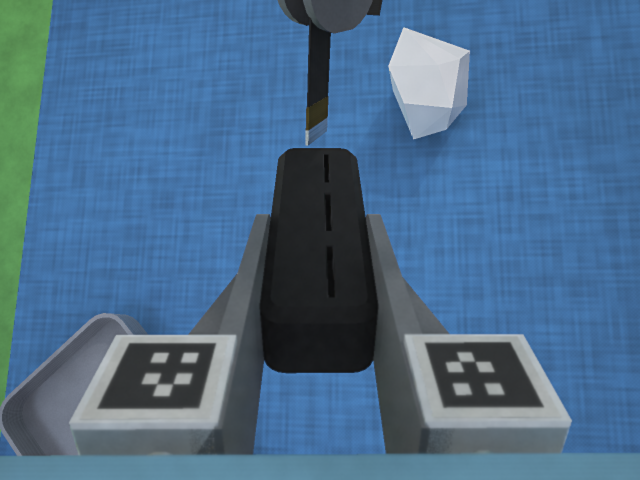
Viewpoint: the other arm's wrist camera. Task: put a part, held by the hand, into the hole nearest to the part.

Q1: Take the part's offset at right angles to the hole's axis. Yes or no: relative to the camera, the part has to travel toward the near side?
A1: Yes

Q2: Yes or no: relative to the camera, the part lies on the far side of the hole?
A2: Yes

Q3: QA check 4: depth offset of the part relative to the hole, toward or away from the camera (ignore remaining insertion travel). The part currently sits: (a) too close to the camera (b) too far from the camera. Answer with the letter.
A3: b

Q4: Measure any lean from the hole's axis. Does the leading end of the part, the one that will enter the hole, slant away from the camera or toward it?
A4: toward

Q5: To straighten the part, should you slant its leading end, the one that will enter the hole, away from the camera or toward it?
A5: away

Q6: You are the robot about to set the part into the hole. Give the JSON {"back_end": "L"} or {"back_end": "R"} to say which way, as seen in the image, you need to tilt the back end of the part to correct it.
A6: {"back_end": "L"}

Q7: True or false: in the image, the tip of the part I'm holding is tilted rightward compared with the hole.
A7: False

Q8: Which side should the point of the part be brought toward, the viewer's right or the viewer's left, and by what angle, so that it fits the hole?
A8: The viewer's right, 2°

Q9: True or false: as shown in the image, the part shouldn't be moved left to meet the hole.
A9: True

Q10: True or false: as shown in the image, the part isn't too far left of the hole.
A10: False
